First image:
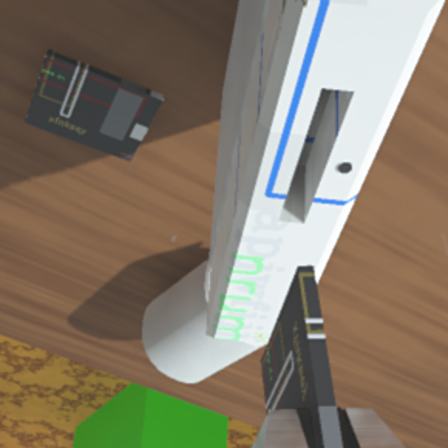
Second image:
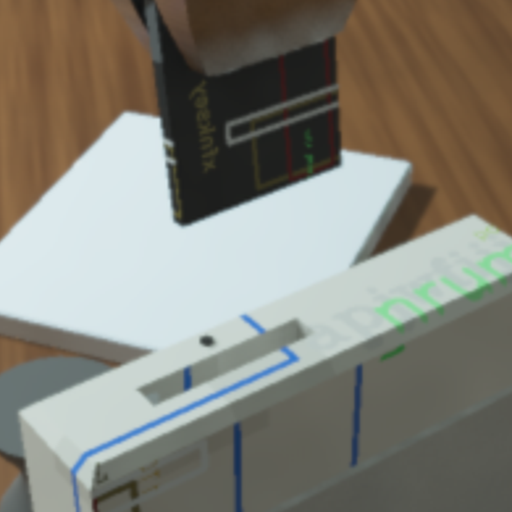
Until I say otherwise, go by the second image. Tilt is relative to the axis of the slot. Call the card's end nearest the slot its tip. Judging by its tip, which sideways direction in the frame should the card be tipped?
Left

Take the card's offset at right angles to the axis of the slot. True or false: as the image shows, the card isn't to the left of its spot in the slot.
True

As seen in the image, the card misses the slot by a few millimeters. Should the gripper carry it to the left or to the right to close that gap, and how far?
To the left, 4 mm

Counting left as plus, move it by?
4 mm

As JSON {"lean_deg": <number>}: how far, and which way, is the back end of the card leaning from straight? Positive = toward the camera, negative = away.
{"lean_deg": -7}
